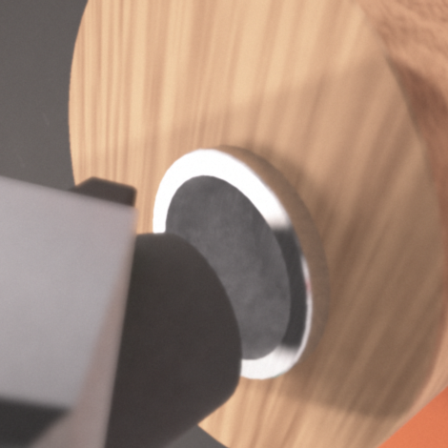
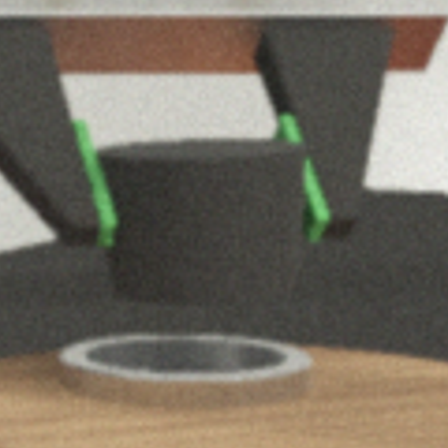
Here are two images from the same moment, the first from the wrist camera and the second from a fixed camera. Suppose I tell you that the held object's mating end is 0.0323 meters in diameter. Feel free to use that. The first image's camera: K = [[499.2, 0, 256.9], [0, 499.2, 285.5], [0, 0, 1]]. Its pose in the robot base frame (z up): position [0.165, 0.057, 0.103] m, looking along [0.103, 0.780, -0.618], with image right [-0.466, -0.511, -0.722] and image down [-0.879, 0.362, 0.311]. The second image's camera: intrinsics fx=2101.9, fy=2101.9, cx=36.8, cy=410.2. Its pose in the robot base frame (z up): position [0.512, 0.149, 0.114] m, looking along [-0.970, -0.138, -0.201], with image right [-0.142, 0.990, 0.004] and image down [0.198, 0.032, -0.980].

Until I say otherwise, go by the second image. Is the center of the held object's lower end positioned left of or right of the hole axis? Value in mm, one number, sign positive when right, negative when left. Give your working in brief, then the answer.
Leading end at (202, 290), hole at (185, 355)
Gap along the axis ≈ 9.9 mm
Pushed straight in, it lands at (201, 350)
Its miss has a component of 15.6 px right
Scale that way ≈ 6.21 px/mm
Offset = 15.6 / 6.21 = 2.5 mm
So: 2.5
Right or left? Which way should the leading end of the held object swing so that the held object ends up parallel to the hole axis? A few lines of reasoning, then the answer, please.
Leading end at (202, 290)
20 mm back along its center line: (200, 166)
If it were straight, that would be at (204, 165)
The difference has a component of 4.6 px left
At about 6.28 px/mm, that's 4.6 / 6.28 = 0.7 mm
Its rear end leans asin(0.7 / 20) = 2° that way, so its leading end points right
So: Left
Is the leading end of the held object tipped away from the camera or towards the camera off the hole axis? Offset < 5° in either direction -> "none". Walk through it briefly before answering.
If it were straight, the held object would be seen about 82° from end-on
It's seen about 81° from end-on
Its rear end leans 82 - 81 = 1° towards the camera, so its leading end points away from the camera
So: none
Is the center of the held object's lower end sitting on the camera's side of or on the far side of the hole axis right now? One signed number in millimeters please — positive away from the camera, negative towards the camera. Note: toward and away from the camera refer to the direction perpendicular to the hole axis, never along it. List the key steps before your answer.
The second image: leading end at (202, 290), hole at (185, 355)
The first image: leading end at (179, 321), hole at (219, 271)
Let g be the gap along the axis, d the offset away from the second image's camera, and s the offset to the right in the second image
s ≈ 2.5 mm
In the second image it looks 10.6 mm out along the axis: 0.98 g + 0.17 d = 10.6
In the first image it looks 5.2 mm across the axis (down is positive): 0.96 d + 0.26 s = 5.2
Solving: g = 10.0 mm, d = 4.7 mm
So: 4.7
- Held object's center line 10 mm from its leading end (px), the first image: (124, 344)
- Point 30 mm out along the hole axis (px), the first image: (45, 337)
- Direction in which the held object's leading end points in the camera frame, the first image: [0.71, -0.28, 0.64]
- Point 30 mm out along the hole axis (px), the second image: (188, 168)
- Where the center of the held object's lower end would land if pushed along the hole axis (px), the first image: (226, 301)
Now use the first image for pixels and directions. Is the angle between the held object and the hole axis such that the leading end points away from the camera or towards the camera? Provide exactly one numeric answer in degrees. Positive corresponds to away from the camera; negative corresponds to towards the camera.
2
